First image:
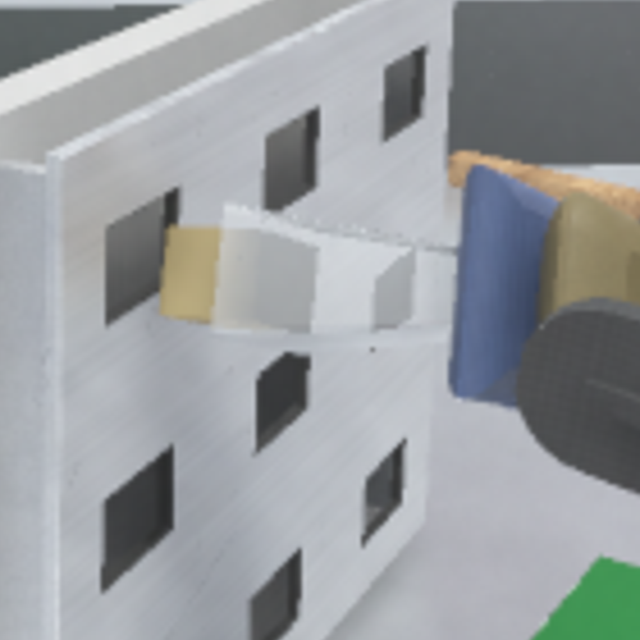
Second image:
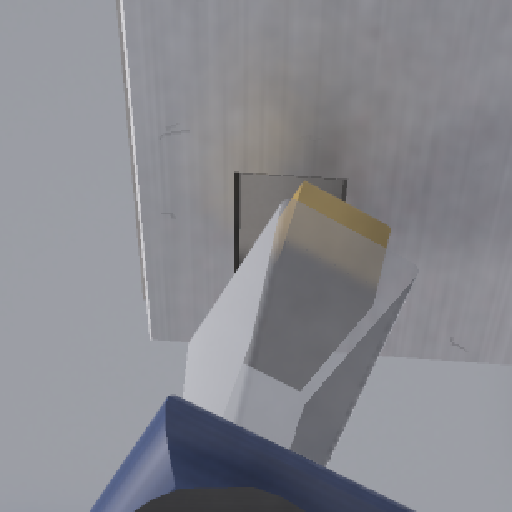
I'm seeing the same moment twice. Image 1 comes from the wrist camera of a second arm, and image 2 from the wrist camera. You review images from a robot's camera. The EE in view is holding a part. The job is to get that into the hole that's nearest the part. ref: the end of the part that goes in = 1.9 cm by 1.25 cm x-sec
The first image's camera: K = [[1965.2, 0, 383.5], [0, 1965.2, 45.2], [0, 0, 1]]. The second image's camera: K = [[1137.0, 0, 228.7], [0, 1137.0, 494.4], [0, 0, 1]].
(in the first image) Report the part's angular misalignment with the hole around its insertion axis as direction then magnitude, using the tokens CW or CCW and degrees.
CW 25
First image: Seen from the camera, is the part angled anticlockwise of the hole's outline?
No
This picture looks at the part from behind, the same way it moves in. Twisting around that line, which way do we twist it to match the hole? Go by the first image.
Counterclockwise.
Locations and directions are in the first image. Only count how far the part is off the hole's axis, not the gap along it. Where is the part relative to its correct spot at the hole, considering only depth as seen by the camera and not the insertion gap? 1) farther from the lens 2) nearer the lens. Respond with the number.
1
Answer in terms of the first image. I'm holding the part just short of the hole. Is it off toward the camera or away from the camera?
It's off away from the camera.
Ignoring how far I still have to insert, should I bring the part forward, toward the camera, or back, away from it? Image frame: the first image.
I should bring it forward.
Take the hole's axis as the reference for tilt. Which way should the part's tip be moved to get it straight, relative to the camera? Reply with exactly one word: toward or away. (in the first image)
toward
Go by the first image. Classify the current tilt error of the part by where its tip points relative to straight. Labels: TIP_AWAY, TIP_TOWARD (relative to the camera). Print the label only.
TIP_AWAY
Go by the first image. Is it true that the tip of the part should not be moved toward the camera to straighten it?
No
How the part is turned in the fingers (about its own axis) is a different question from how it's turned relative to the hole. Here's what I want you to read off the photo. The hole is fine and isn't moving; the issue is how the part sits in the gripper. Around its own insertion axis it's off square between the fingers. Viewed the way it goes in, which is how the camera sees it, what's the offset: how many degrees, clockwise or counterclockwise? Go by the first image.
25 degrees clockwise
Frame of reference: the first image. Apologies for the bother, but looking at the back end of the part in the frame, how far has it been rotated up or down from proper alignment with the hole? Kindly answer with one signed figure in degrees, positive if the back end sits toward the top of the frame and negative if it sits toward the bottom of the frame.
+7°
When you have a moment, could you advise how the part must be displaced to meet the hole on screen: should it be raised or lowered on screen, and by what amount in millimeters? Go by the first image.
Raised, 1.8 mm
